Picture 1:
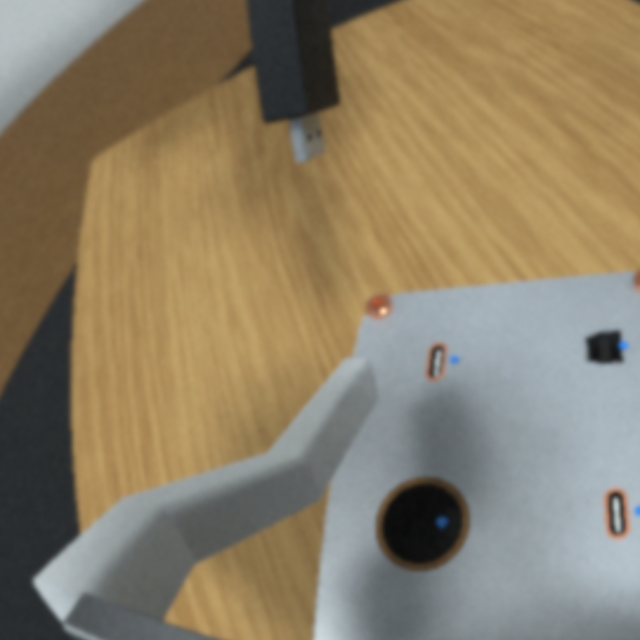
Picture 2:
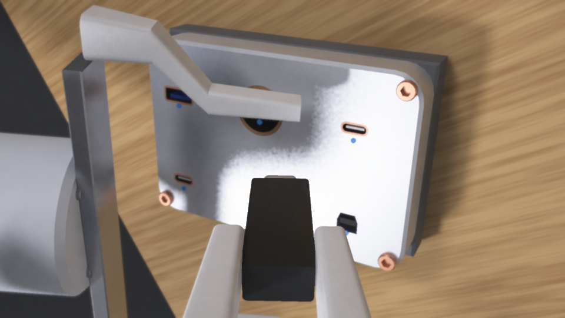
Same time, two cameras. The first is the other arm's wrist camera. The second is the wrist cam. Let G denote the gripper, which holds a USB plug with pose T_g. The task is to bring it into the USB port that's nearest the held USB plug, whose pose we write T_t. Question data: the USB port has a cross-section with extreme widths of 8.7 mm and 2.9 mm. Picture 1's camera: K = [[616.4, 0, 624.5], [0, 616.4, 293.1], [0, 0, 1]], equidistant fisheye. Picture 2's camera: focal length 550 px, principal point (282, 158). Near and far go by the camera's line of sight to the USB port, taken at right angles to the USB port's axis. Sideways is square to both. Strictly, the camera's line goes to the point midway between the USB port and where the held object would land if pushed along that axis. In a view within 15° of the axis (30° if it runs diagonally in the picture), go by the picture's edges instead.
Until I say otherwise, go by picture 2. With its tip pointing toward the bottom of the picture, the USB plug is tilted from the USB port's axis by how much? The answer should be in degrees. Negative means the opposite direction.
-1
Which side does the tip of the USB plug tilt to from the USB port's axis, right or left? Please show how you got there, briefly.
Tip at (280, 179)
30 mm back along its center line: (279, 244)
If it were straight, that would be at (214, 233)
The difference has a component of 58.8 px right
At about 4.33 px/mm, that's 58.8 / 4.33 = 13.6 mm
Its back end leans asin(13.6 / 30) = 27° that way, so its tip points left
So: left
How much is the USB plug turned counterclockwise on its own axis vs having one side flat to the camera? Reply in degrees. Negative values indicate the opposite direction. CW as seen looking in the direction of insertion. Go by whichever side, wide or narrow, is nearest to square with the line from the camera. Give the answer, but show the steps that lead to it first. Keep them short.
Across its tip, its midline runs from (264, 178) to (296, 179)
Square to the camera, that would run from (264, 178) to (296, 179)
So it's rolled about 0°
So: 0
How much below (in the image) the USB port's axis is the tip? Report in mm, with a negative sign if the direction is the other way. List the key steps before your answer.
Tip at (280, 179), USB port at (354, 128)
Gap along the axis ≈ 57.0 mm
Pushed straight in, it lands at (357, 114)
Its miss has a component of 14.6 px toward the top of the picture
Scale that way ≈ 2.78 px/mm
Offset = 14.6 / 2.78 = 5.3 mm
So: -5.3
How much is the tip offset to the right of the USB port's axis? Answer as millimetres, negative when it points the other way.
+0.9
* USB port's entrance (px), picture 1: (436, 361)
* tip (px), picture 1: (311, 157)
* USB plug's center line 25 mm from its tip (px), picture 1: (289, 2)
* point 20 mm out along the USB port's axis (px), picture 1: (407, 304)
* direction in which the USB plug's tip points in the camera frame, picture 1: [0.07, 0.91, 0.40]
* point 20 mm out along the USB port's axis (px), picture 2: (332, 148)
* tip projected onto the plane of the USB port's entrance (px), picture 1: (414, 360)
